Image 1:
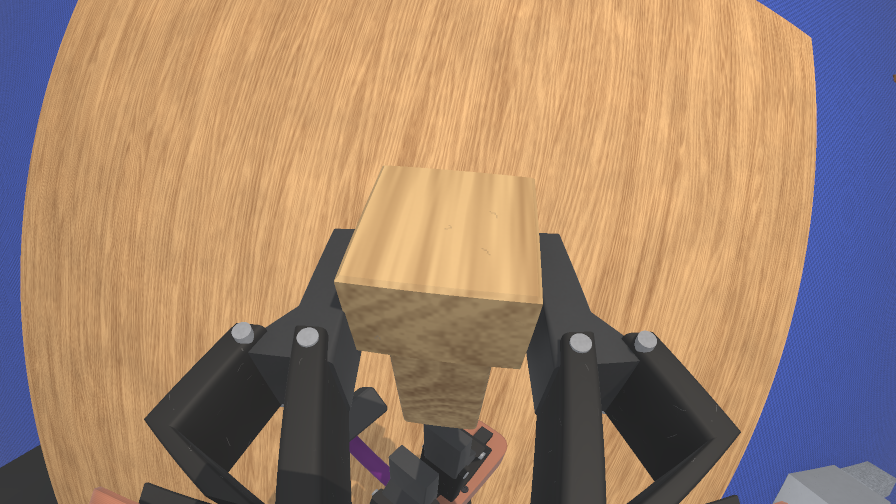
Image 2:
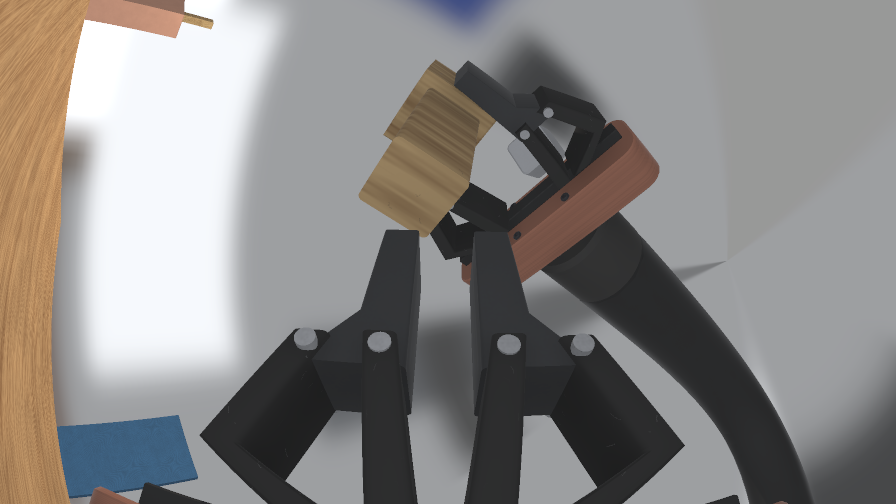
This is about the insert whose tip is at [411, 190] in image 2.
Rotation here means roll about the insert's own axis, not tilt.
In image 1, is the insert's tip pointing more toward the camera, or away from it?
Away
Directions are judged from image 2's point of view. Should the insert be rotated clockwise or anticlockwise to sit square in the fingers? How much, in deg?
Clockwise, 6 degrees
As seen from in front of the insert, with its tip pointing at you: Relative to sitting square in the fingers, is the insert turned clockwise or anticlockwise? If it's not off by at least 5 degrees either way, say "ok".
Anticlockwise
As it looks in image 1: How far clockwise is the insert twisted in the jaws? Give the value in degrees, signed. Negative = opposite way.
6
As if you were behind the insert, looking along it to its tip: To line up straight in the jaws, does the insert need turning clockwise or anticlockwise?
Anticlockwise
